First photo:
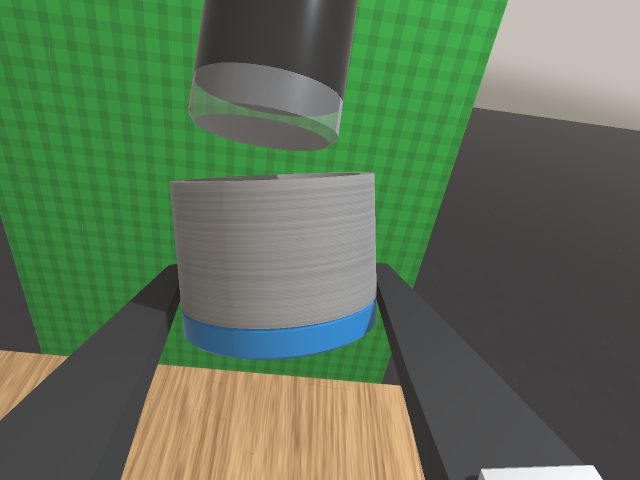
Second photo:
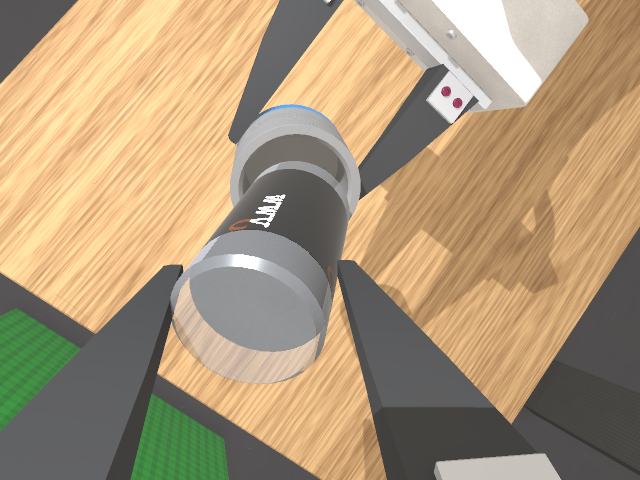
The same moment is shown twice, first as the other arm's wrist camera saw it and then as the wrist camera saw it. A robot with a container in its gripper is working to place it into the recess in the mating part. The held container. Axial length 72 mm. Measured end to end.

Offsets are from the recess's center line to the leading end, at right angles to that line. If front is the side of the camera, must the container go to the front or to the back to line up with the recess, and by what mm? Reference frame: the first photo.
To the front, 2 mm.
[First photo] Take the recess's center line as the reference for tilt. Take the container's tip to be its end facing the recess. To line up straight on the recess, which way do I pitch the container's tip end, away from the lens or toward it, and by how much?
Away from the lens, 9°
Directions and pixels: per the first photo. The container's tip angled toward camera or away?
toward
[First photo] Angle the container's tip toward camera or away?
away
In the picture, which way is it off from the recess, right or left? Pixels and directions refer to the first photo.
left
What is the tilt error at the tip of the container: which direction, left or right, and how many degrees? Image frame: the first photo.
Left, 11°
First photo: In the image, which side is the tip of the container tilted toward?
Left
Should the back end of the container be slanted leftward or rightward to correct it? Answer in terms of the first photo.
It should be slanted leftward.
